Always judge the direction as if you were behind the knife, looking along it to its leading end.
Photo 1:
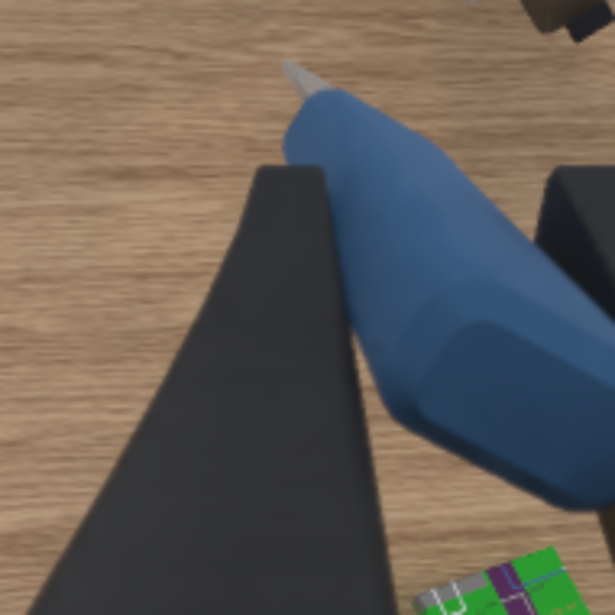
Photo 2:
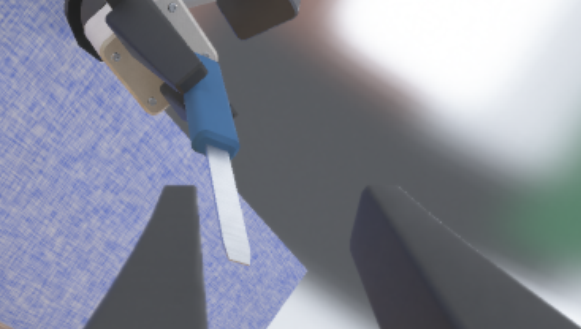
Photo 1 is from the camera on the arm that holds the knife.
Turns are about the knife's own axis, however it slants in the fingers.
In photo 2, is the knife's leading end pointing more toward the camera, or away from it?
toward
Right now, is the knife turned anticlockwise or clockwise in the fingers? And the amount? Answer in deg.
30° clockwise
